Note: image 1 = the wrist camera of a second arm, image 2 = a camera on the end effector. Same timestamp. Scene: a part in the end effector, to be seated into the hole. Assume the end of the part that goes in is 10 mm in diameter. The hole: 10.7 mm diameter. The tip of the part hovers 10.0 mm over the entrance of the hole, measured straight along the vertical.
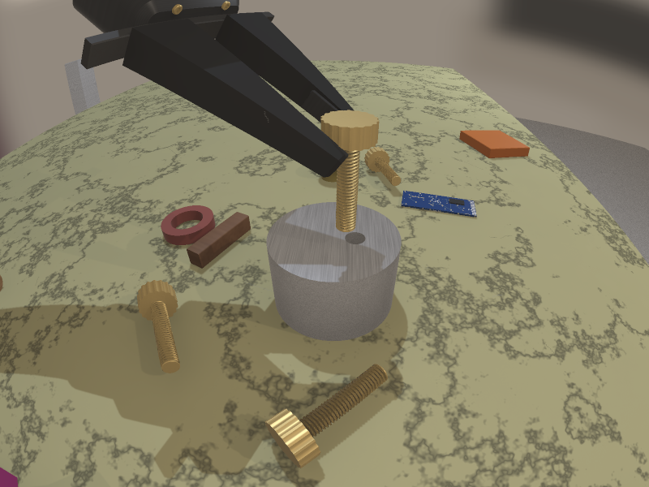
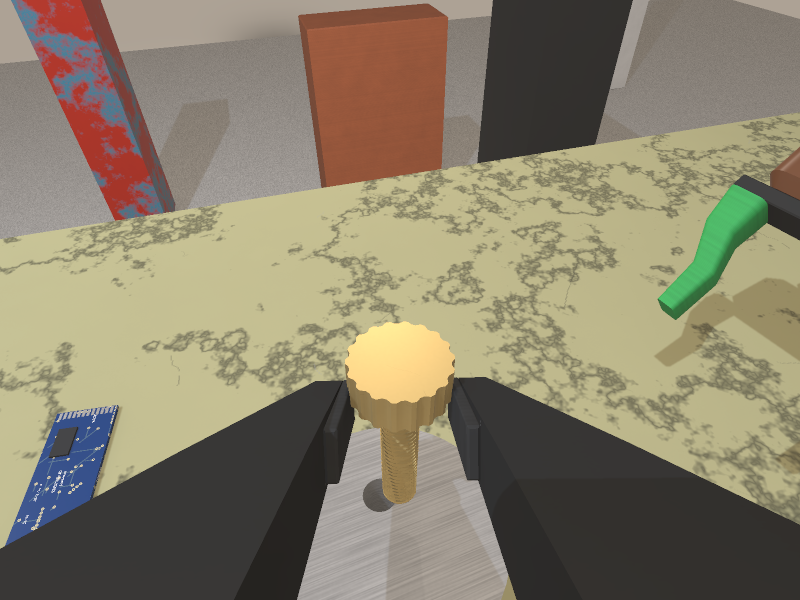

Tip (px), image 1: (345, 226)
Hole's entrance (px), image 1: (355, 238)
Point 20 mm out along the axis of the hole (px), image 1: (356, 204)
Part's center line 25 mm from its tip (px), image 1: (347, 181)
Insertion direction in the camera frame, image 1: [0.01, 0.80, 0.60]
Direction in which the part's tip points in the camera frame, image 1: [0.00, 0.78, 0.62]
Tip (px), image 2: (399, 488)
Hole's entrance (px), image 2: (380, 494)
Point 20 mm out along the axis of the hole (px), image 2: (377, 460)
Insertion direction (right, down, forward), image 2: [0.02, 0.74, 0.68]
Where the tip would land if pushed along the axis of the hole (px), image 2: (399, 504)
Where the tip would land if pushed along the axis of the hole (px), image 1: (345, 243)
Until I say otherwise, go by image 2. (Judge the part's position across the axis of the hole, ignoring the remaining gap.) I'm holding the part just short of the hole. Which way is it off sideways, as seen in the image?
Right.
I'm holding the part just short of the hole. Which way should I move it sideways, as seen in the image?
Left.
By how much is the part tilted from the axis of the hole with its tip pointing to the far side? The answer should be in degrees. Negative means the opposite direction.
-1
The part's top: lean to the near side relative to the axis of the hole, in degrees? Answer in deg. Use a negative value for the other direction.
-1
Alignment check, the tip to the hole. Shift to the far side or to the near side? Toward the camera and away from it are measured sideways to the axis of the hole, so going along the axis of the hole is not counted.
Far side
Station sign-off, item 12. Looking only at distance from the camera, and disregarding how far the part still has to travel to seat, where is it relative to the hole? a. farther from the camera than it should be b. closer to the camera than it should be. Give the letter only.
b
